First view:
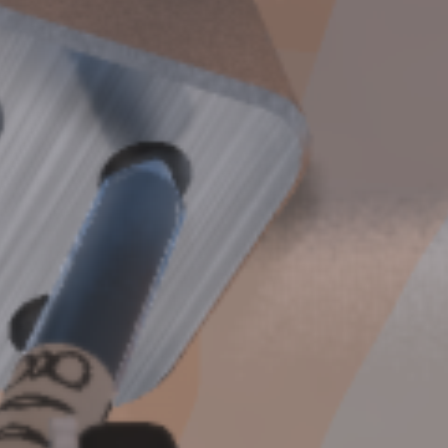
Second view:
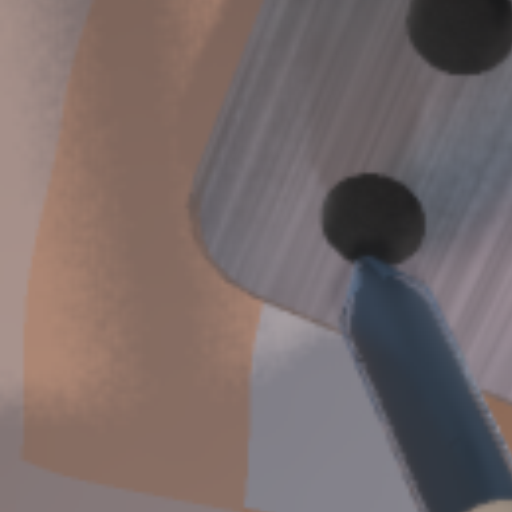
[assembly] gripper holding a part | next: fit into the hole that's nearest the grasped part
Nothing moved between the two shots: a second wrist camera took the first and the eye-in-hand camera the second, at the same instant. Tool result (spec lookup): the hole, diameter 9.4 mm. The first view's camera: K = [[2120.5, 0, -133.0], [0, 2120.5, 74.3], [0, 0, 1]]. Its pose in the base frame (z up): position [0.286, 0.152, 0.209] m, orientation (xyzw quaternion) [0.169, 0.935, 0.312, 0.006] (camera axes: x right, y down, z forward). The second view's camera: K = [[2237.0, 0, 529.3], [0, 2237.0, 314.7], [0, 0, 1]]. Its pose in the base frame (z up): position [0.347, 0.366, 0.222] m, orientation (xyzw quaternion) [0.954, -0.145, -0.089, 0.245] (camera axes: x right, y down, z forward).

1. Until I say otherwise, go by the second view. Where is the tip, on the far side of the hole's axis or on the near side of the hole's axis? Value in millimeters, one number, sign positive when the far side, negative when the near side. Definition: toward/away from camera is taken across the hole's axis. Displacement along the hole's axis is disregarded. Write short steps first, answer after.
The second view: tip at [365, 265], hole at [373, 221]
The first view: tip at [157, 168], hole at [145, 178]
Let g be the gap along the axis, d the offset away from the second view's camera, and s the offset to the right in the second view
s ≈ 0.6 mm
In the second view it looks 3.9 mm out along the axis: 0.49 g + 0.87 d = 3.9
In the first view it looks -0.6 mm out along the axis: 0.65 g - 0.61 d - 0.45 s = -0.6
Solving: g = 2.4 mm, d = 3.1 mm
Final answer: 3.1

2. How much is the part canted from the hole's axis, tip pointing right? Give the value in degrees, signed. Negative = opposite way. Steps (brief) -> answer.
Tip at [365, 265]
30 mm back along its center line: [465, 483]
If it were straight, that would be at [301, 452]
The difference has a component of 166.2 px right
At about 12.98 px/mm, that's 166.2 / 12.98 = 12.8 mm
Its rear end leans asin(12.8 / 30) = 25° that way, so its tip points left
Final answer: -25
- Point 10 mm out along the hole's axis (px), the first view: [166, 244]
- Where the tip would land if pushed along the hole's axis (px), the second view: [369, 252]
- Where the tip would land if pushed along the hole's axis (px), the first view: [152, 153]

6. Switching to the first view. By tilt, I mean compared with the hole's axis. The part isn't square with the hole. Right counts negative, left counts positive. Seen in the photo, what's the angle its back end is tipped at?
20°
